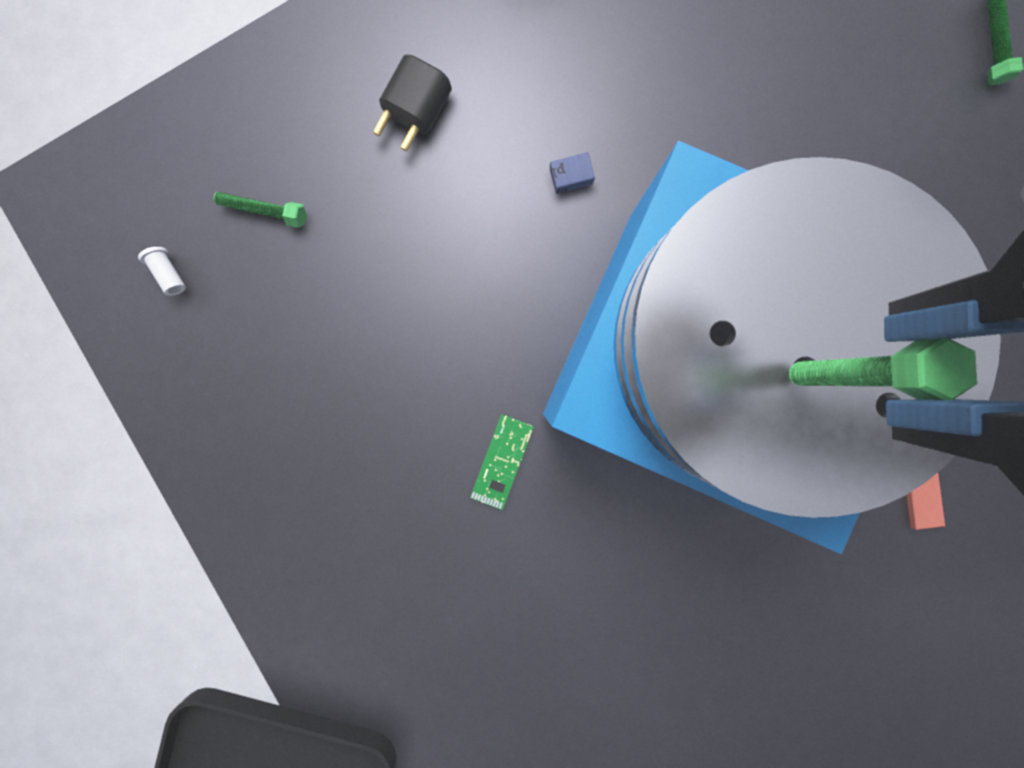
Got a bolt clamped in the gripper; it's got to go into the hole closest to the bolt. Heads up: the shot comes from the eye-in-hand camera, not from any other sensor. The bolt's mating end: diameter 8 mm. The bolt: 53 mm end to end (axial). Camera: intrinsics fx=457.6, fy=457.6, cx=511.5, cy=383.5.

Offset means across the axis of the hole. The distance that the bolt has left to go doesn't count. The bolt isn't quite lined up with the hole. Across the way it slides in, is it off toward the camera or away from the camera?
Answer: toward
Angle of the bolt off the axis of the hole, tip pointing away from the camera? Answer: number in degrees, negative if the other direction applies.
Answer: 0
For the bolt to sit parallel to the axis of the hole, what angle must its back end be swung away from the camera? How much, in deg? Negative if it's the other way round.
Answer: 0
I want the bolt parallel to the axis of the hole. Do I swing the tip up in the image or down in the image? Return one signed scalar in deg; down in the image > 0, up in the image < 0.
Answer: 0
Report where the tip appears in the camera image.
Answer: (800, 373)
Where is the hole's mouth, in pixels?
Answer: (805, 369)
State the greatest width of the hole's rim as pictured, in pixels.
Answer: 27 px
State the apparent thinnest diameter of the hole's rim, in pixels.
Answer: 26 px
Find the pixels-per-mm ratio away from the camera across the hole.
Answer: 3.0
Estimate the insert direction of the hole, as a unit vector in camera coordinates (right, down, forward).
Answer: [0.02, 0.00, 1.00]
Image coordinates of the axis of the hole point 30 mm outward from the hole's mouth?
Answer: (872, 365)
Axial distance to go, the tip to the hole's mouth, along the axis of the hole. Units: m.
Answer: 0.0052 m
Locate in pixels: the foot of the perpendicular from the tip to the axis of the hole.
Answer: (815, 368)
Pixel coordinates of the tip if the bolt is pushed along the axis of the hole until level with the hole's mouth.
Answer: (790, 374)
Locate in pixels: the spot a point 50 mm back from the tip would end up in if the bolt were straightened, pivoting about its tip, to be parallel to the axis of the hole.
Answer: (937, 368)
